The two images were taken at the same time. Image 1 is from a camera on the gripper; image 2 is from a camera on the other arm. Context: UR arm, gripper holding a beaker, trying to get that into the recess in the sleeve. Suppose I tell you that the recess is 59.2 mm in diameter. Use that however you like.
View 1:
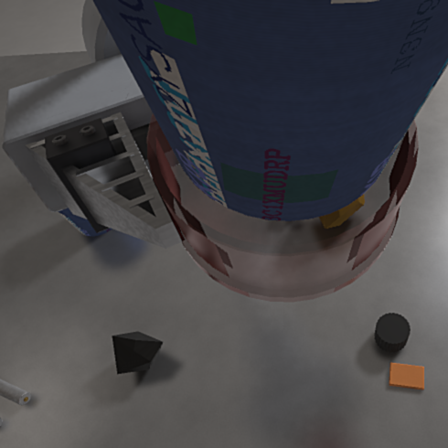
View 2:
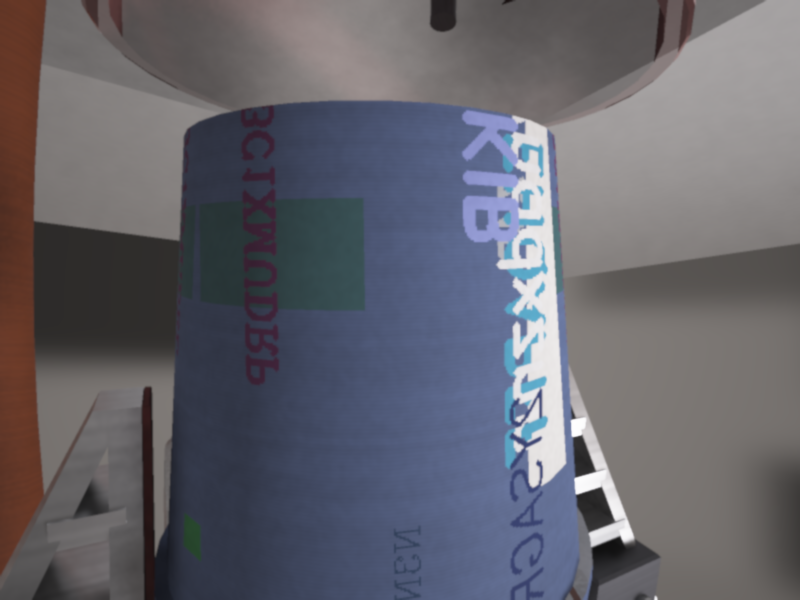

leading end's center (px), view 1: (283, 123)
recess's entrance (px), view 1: (283, 131)
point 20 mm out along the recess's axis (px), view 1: (280, 59)
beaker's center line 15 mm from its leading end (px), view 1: (285, 64)
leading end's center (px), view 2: (374, 152)
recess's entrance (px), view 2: (391, 77)
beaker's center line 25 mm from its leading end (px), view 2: (376, 332)
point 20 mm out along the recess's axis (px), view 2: (384, 239)
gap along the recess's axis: 8.2 mm
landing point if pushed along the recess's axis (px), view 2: (376, 89)
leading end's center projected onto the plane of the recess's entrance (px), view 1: (284, 147)

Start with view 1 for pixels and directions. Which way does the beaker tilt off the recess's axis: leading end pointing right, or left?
left

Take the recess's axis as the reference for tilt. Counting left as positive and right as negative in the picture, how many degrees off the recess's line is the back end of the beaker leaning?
-3°

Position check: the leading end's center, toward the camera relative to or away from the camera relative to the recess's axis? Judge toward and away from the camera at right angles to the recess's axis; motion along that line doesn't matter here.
toward

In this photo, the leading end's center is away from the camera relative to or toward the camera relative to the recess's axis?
toward

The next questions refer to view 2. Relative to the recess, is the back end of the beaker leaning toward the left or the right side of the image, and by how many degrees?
Toward the right side, 3 degrees

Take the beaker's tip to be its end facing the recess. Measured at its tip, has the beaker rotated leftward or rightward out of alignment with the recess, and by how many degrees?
Leftward, 3°

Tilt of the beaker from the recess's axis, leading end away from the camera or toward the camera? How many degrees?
1° toward
